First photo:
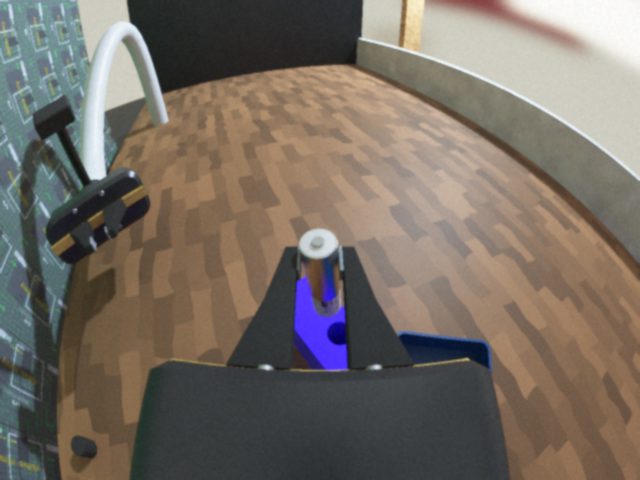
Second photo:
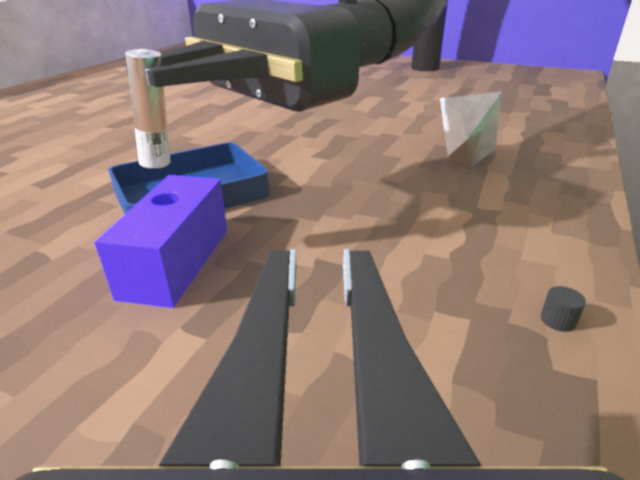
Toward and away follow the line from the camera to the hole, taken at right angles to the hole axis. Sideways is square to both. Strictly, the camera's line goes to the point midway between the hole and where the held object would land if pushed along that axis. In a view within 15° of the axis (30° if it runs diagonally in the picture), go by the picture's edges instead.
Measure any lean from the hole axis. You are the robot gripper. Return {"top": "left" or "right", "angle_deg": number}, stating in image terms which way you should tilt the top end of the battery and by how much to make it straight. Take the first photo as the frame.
{"top": "right", "angle_deg": 5}

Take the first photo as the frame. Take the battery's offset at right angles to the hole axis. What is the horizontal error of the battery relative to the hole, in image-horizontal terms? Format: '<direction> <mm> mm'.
left 11 mm

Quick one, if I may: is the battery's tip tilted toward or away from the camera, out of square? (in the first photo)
Away

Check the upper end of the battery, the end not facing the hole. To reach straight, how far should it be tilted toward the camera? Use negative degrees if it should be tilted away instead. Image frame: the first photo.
-5°

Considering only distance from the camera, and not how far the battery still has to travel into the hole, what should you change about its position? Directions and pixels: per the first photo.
Move it closer to the camera

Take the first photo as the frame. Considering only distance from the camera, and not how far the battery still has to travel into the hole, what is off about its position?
It is too far from the camera
